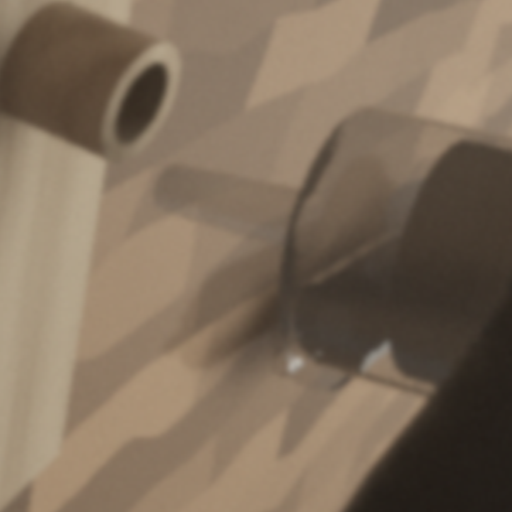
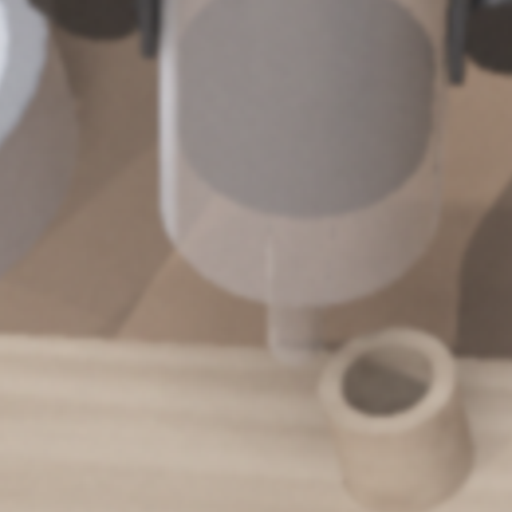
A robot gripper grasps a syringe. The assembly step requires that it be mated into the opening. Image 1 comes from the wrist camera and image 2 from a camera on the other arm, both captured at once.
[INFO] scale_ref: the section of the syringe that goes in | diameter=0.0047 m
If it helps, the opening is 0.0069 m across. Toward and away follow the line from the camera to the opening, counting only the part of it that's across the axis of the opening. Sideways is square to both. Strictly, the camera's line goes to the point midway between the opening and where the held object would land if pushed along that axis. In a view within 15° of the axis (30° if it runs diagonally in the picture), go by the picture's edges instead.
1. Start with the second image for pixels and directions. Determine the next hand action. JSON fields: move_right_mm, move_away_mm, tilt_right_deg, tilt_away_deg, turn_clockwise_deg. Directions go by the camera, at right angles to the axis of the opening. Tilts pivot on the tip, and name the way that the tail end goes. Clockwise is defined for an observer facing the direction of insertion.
{"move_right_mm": 5.6, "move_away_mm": -2.6, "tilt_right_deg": -11, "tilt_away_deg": 4, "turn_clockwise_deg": 0}
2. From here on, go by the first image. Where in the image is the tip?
[167, 187]
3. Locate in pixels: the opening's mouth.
[142, 103]
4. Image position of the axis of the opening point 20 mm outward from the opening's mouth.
[367, 202]
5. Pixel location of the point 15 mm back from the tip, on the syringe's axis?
[336, 230]
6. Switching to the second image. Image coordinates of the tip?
[296, 345]
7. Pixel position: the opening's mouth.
[387, 380]
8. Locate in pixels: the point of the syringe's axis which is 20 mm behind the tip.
[303, 160]
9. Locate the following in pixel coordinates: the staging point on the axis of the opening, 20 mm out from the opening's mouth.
[340, 196]
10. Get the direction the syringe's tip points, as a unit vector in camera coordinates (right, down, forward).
[-0.14, 0.70, 0.70]
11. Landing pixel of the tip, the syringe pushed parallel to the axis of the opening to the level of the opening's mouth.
[305, 376]
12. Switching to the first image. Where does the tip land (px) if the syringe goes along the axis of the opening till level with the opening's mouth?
[130, 170]
